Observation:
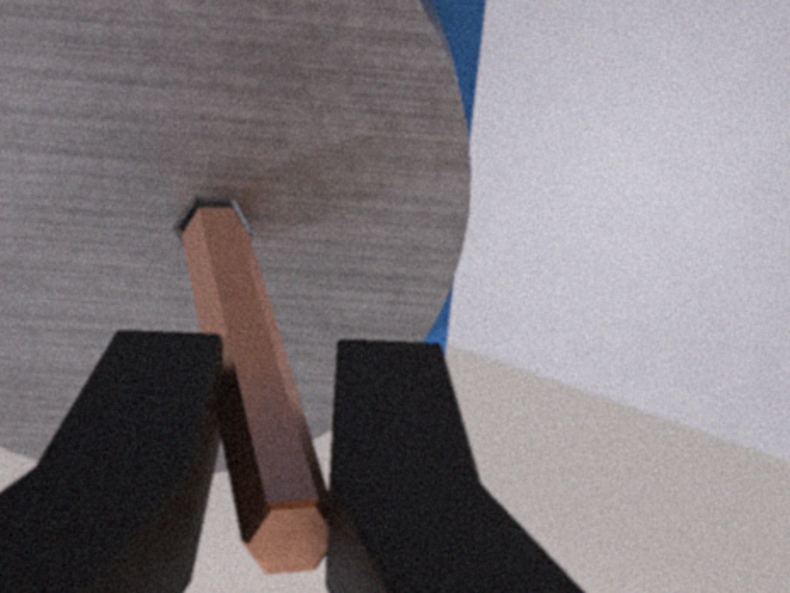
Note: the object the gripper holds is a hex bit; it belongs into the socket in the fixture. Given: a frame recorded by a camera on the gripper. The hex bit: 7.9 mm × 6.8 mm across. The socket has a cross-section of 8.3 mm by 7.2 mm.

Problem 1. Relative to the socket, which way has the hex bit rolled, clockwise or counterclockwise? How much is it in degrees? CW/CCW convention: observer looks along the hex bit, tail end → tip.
counterclockwise, 2°
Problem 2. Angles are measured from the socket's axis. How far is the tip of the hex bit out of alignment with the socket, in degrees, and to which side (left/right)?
11 degrees, left
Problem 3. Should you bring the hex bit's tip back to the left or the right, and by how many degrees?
The right, 11°
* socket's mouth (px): (212, 230)
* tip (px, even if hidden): (215, 233)
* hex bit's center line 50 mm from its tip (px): (270, 453)
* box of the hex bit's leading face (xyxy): [188, 210, 242, 256]
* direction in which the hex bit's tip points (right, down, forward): [-0.22, -0.44, 0.87]
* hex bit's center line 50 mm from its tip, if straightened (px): (151, 449)
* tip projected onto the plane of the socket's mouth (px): (217, 227)
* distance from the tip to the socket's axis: 1 mm
